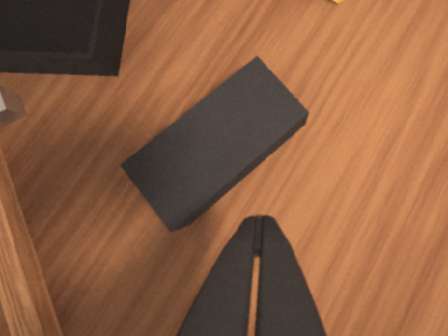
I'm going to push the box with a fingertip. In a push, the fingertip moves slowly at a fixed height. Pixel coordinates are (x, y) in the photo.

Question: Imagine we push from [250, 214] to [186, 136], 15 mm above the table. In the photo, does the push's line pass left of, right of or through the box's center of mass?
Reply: Left of it

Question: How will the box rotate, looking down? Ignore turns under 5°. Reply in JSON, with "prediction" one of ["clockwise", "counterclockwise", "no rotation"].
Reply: {"prediction": "clockwise"}
